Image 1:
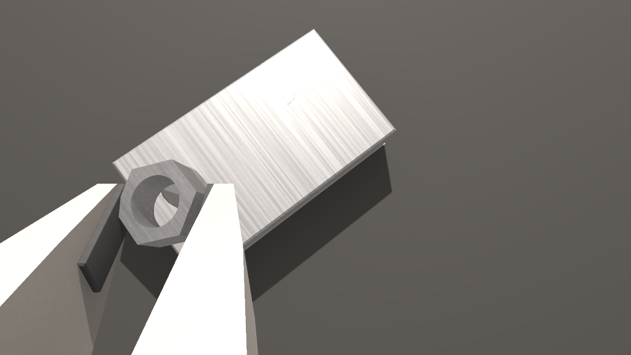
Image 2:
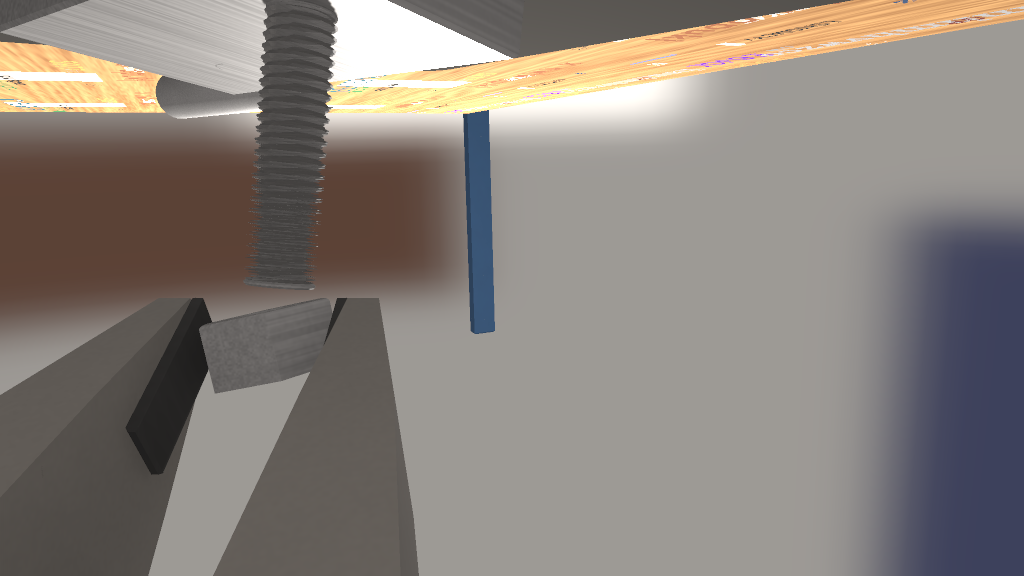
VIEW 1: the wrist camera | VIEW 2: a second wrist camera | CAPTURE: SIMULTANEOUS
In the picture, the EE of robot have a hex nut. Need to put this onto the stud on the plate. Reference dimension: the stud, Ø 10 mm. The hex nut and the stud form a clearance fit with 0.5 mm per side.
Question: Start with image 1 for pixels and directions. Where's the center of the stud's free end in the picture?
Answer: (181, 185)
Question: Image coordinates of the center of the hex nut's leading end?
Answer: (176, 207)
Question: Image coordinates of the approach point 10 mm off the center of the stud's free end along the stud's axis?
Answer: (171, 177)
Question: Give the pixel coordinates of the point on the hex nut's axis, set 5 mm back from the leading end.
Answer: (164, 204)
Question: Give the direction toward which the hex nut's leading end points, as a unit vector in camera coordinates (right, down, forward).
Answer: [0.21, 0.22, 0.95]
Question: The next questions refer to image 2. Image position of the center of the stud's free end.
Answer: (279, 286)
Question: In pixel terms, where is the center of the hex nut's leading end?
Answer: (265, 311)
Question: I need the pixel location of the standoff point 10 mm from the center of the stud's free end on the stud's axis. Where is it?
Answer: (273, 357)
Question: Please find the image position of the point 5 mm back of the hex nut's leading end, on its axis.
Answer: (274, 347)
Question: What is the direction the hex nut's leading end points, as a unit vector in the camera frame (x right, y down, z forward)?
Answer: [-0.21, -0.98, -0.06]
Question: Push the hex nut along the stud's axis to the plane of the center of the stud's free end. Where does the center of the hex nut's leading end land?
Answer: (267, 288)
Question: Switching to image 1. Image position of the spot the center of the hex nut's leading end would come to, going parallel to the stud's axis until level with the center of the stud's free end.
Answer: (179, 209)
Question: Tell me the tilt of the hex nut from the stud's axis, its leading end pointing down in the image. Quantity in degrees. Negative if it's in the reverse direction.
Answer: 2
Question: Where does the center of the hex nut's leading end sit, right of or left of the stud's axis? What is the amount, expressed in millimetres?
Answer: Left, 0.2 mm
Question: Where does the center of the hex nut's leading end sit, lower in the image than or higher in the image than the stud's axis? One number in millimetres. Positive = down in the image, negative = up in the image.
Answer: 5.5
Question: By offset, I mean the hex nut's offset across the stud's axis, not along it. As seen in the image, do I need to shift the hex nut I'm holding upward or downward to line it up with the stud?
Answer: upward
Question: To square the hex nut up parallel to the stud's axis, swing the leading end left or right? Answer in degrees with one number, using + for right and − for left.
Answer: -18
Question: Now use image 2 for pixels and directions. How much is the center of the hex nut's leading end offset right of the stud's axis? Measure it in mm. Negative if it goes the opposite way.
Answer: -1.6
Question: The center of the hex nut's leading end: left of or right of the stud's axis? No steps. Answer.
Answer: Left
